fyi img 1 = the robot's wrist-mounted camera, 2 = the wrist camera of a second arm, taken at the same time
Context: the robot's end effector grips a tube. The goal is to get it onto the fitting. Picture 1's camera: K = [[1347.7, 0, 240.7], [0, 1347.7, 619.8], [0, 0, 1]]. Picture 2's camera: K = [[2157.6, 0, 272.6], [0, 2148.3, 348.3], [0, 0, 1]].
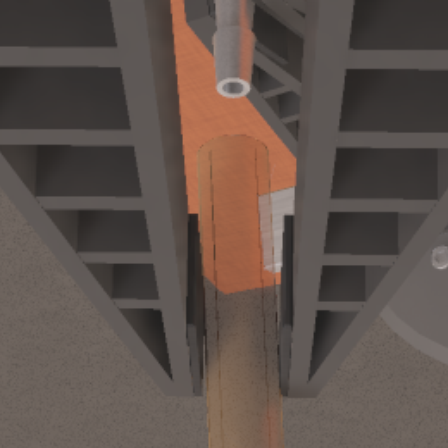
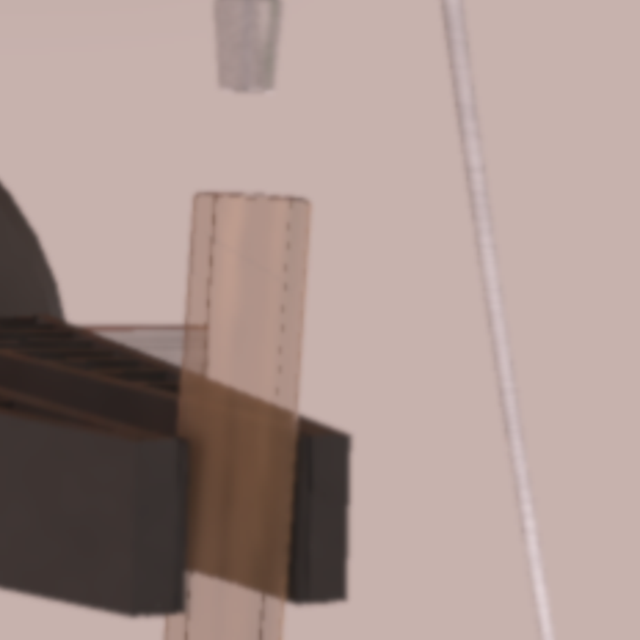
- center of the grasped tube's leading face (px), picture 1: (232, 152)
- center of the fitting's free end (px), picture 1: (233, 88)
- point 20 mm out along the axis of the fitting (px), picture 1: (231, 231)
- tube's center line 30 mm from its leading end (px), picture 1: (243, 374)
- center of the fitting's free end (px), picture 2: (246, 90)
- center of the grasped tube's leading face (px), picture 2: (252, 196)
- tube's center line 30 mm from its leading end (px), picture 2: (227, 578)
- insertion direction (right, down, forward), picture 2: [0.02, -1.00, -0.06]
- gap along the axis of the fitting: 8 mm
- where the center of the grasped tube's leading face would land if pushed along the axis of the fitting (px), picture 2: (255, 90)
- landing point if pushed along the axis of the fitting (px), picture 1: (233, 94)

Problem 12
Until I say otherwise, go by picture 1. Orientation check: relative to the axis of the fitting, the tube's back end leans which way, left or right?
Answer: right

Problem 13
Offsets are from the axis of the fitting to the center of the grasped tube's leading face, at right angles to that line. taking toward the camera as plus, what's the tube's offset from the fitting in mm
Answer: -1 mm

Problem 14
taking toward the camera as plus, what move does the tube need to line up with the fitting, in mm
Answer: +1 mm

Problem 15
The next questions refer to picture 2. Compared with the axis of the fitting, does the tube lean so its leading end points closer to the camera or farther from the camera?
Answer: farther

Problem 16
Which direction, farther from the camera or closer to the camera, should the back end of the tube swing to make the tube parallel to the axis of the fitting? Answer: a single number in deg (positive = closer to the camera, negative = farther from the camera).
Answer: -2.3

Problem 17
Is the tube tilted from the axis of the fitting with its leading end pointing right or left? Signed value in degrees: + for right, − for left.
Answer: +2.5

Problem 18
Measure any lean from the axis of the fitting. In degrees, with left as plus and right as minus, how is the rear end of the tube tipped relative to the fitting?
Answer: +2.5°
